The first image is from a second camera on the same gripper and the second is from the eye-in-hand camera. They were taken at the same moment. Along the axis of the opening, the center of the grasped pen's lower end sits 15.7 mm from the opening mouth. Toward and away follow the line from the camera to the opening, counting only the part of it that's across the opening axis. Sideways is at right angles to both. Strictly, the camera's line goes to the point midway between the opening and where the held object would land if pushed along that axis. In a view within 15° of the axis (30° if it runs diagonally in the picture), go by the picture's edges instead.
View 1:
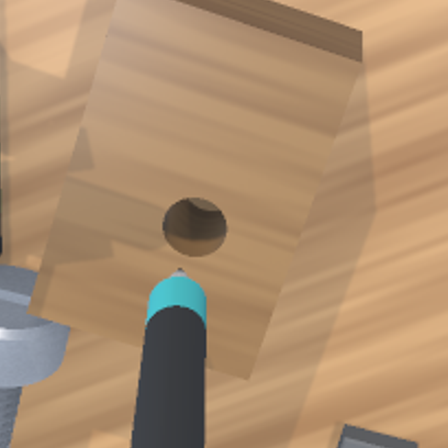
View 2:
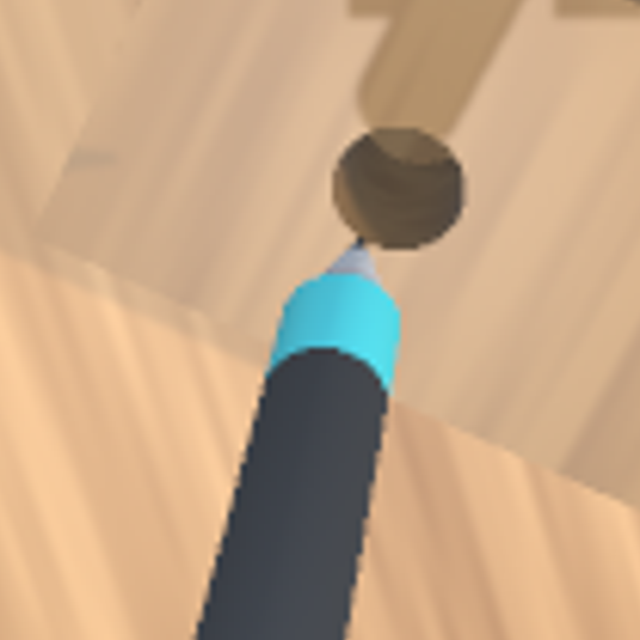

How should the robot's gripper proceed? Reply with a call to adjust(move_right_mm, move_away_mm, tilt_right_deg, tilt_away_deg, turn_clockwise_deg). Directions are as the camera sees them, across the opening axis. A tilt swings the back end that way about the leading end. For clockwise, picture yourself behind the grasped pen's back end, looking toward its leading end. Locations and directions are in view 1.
adjust(-0.3, -2.1, -7, 4, 0)
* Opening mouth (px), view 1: (194, 227)
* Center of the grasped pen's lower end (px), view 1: (180, 270)
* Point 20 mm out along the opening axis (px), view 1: (178, 270)
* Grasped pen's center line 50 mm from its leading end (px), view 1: (169, 415)
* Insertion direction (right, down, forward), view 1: [0.00, -0.28, 0.96]
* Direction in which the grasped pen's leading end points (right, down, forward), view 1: [-0.14, -0.26, 0.96]
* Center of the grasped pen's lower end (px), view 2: (359, 243)
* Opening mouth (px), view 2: (398, 189)
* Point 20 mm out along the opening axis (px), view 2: (376, 270)
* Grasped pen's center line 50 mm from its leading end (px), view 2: (278, 604)
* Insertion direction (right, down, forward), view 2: [0.00, -0.28, 0.96]
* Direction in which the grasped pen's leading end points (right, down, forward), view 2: [0.00, -0.41, 0.91]
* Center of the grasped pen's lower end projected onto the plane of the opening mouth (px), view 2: (378, 181)
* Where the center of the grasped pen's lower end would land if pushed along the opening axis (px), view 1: (192, 236)

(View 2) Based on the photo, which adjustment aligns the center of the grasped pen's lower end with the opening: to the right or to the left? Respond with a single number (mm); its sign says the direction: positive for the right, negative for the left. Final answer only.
+2.1
